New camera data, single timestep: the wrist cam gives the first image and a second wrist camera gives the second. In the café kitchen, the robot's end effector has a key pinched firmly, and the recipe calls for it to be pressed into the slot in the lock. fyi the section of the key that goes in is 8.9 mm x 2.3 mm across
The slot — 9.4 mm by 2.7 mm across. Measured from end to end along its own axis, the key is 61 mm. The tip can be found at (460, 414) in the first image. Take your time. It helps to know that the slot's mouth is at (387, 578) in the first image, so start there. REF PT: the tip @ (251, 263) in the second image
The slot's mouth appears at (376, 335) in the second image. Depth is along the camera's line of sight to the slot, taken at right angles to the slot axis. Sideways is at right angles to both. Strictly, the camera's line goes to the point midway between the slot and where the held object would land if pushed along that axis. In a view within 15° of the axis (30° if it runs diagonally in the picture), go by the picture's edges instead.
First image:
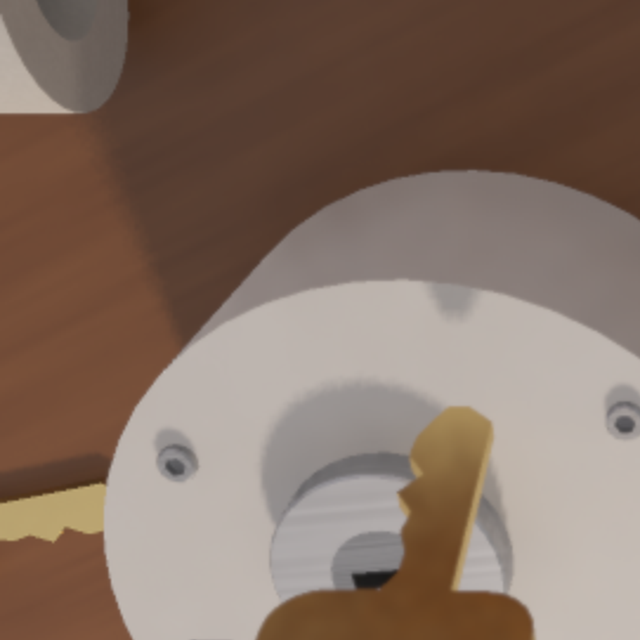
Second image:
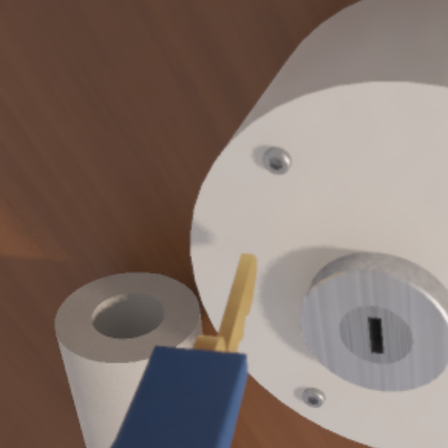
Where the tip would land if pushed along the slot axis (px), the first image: (461, 412)
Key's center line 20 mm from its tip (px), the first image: (431, 520)
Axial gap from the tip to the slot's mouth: 0.04 cm
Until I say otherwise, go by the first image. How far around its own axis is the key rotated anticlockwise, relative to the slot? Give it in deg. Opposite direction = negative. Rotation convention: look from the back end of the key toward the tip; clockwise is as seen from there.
-7.3
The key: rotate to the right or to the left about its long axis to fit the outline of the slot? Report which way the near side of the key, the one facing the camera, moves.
Left
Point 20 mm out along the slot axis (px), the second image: (350, 407)
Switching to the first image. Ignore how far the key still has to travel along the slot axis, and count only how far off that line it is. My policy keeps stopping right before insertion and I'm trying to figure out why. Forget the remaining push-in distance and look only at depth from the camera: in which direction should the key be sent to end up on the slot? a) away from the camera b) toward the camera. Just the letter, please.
a
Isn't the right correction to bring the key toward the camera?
No
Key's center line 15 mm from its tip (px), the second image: (237, 314)
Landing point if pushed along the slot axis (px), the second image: (251, 262)
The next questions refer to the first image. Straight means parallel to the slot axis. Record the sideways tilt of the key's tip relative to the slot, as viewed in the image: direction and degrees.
Left, 5.1°
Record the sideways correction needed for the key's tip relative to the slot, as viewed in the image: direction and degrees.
Right, 5.1°
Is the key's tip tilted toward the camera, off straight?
Yes.
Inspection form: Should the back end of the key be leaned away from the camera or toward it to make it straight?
The back end should be leaned 8.2° toward the camera.
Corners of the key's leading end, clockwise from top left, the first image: (448, 406), (470, 406), (472, 421), (450, 421)
